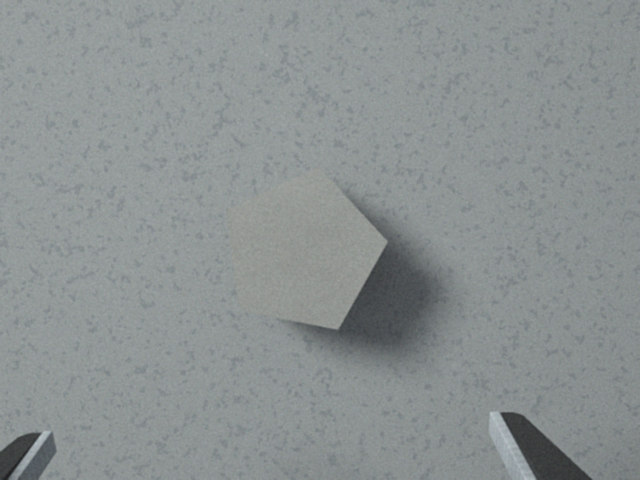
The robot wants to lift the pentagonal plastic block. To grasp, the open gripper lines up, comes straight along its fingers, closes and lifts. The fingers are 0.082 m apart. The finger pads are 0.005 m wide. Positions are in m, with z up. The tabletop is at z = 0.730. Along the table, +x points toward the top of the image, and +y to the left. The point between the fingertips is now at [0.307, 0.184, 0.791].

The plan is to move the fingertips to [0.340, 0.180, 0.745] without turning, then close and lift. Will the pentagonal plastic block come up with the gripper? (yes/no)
yes
